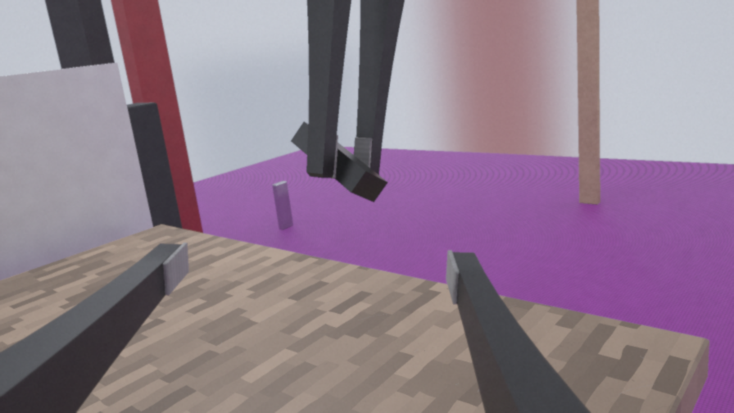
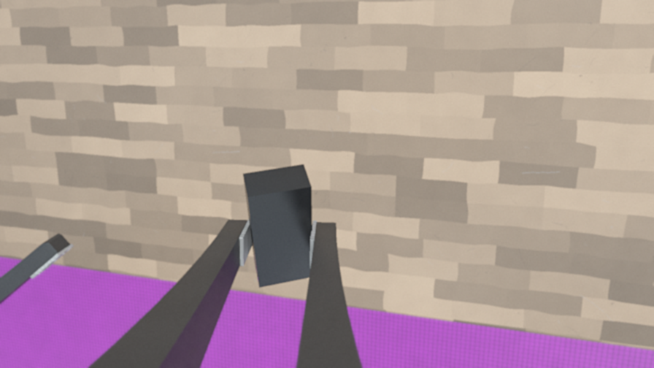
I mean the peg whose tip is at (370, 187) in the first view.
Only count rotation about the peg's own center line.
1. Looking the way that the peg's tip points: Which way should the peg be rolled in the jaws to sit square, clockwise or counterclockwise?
clockwise
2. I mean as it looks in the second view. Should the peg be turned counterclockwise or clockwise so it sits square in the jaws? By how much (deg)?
16° clockwise
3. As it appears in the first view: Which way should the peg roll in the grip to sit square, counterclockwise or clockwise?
counterclockwise
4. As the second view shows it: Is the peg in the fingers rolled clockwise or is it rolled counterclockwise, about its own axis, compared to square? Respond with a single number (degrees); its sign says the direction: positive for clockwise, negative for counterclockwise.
-16
